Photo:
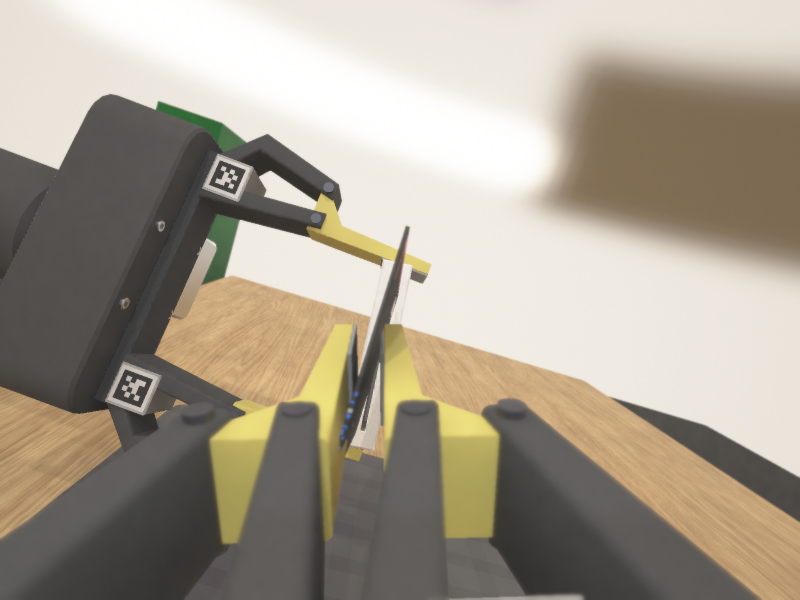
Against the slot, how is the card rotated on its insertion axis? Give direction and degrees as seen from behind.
Clockwise 5°
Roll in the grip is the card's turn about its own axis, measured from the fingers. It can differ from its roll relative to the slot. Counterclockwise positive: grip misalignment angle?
-18°
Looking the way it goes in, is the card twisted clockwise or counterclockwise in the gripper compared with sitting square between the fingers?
It's twisted clockwise in the gripper.
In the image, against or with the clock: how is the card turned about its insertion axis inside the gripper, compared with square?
with the clock
